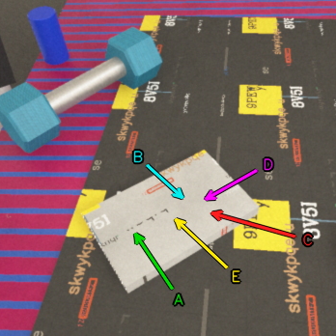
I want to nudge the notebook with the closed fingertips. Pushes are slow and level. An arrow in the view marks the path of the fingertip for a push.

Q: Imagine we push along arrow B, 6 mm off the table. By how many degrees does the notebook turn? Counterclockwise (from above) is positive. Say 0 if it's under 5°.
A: -17
